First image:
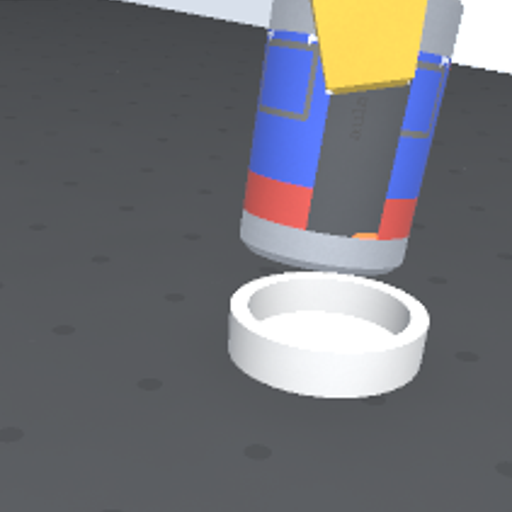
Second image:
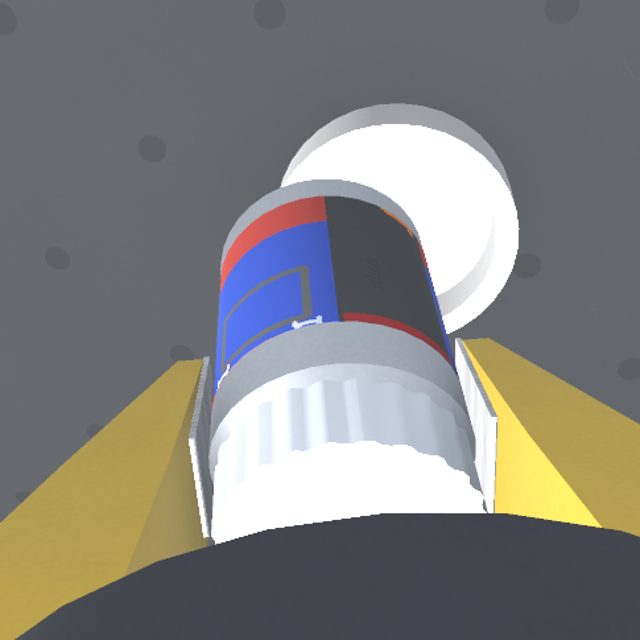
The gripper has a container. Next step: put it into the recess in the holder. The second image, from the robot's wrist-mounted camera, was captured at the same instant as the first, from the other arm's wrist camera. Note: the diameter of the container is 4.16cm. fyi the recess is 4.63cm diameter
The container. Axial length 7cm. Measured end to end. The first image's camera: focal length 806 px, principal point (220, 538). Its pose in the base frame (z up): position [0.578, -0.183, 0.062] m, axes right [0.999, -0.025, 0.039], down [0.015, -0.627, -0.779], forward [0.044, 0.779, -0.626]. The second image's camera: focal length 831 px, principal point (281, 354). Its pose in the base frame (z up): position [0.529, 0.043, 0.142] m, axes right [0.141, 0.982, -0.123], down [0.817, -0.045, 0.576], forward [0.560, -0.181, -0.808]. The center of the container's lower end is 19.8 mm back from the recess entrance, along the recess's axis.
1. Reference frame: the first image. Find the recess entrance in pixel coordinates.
(329, 308)

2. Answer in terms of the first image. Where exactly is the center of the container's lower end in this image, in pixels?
(319, 255)

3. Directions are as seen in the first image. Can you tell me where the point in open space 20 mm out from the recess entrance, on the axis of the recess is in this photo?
(338, 237)

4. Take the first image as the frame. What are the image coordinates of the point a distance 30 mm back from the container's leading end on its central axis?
(344, 124)

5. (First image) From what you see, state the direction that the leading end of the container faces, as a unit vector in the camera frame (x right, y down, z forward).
[-0.13, 0.85, 0.51]

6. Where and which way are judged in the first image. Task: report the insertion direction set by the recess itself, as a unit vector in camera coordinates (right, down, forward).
[-0.04, 0.78, 0.63]

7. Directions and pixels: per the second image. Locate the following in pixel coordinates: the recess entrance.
(391, 244)

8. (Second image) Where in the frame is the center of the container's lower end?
(321, 264)

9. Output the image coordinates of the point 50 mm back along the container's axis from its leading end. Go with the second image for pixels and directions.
(339, 437)

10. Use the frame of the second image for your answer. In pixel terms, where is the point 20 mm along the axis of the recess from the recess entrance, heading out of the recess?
(390, 288)

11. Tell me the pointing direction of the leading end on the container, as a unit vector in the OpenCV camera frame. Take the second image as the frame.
[-0.02, -0.64, 0.77]

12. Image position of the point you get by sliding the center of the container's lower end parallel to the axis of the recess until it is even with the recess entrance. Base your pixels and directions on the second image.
(328, 221)

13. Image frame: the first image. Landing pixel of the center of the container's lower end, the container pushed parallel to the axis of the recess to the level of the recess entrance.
(310, 328)

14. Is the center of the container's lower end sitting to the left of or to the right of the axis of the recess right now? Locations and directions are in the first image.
Left

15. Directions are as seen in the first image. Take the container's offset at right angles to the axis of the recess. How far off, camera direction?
14.6 mm too close to the camera.

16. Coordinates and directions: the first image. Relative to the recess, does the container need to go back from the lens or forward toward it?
Back from the lens, 14.6 mm.

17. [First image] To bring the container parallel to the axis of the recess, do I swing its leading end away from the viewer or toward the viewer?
Away

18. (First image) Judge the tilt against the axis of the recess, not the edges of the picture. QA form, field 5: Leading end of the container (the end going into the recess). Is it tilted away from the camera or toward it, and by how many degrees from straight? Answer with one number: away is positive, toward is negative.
-8°

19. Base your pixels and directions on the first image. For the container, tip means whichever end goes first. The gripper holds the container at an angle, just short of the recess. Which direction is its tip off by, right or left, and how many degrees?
Left, 4 degrees

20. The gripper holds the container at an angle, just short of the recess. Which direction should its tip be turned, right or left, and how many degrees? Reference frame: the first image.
Right, 4 degrees

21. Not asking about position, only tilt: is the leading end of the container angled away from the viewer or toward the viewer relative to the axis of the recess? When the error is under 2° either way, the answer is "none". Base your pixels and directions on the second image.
Toward

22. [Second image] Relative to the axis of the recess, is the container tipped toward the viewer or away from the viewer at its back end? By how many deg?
Away, 4°

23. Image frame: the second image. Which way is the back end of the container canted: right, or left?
It's canted right.
